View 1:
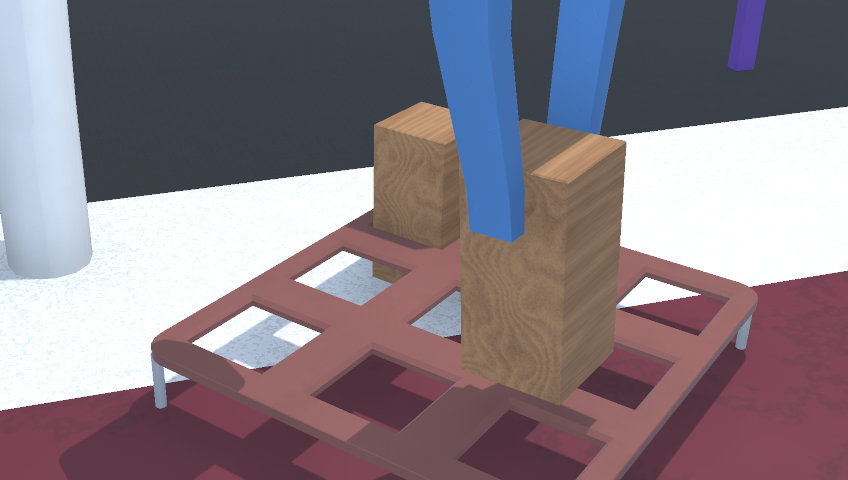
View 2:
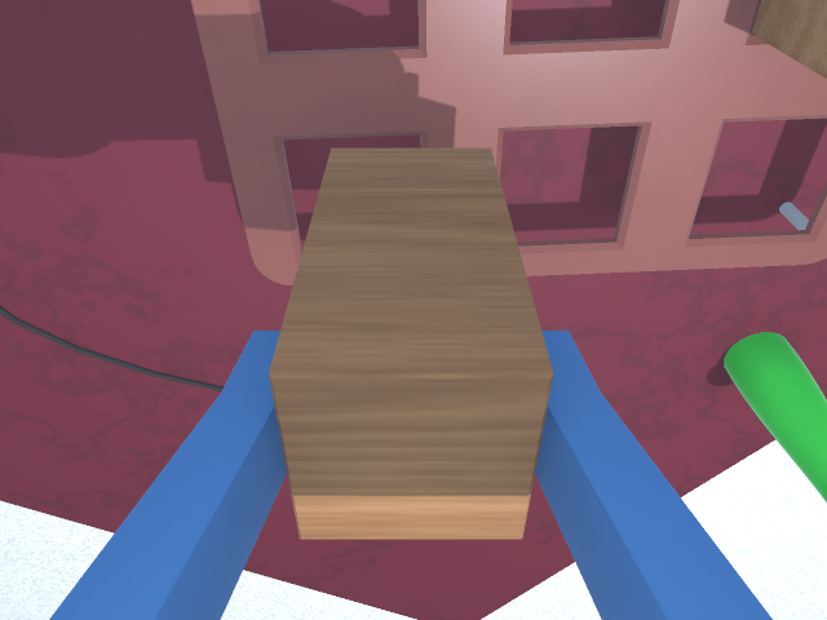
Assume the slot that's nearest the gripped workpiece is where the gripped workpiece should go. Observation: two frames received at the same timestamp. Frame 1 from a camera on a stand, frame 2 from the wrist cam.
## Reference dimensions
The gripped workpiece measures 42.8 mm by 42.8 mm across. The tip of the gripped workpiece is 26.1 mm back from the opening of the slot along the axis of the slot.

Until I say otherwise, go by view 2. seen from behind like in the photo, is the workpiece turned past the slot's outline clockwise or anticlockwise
clockwise

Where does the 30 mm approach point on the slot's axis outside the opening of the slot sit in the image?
[353, 252]

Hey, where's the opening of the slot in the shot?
[357, 201]

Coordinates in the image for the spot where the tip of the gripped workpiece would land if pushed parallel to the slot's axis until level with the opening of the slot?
[408, 176]

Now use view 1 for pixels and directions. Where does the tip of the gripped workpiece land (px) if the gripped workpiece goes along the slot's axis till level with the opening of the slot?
[533, 416]

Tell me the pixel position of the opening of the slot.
[531, 446]

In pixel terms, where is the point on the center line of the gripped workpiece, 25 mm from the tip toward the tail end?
[539, 305]

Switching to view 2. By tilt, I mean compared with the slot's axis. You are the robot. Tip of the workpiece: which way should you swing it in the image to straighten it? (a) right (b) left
b

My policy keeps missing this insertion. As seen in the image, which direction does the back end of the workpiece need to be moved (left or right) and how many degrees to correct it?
Right, 1.9 degrees

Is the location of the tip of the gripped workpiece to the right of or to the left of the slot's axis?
right

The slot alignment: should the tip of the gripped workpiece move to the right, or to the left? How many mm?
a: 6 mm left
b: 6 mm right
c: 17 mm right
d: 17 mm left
d

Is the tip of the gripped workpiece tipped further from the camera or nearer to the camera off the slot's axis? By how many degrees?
2.7 deg further

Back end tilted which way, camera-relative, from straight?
Toward the camera.

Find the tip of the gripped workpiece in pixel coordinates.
[411, 217]

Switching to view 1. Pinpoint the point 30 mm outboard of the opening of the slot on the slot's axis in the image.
[537, 381]

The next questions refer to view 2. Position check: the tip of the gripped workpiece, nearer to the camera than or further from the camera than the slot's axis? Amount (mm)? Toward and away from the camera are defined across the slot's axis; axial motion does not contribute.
10 mm nearer

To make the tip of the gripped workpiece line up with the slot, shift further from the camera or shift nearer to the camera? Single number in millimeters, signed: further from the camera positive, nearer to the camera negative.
10

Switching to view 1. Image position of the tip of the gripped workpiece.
[538, 361]

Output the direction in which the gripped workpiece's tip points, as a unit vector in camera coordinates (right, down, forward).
[0.03, 0.89, 0.46]

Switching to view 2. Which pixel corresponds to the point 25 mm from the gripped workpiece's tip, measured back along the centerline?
[411, 264]
